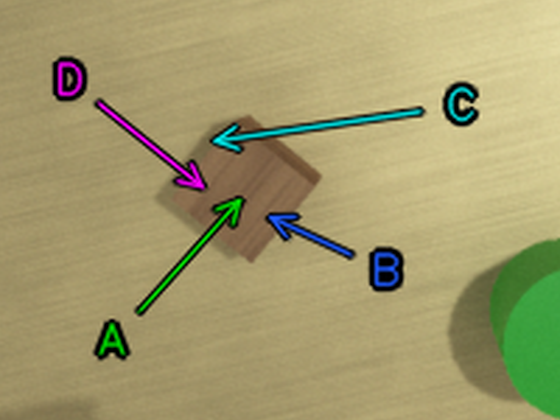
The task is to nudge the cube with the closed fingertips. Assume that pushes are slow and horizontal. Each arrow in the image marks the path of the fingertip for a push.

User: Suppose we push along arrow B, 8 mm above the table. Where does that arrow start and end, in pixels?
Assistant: From [350, 254] to [271, 217]

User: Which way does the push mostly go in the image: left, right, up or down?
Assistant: left

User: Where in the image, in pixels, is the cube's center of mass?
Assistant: [250, 187]

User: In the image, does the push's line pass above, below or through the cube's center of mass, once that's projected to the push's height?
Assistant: Below it

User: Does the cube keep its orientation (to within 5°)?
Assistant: No
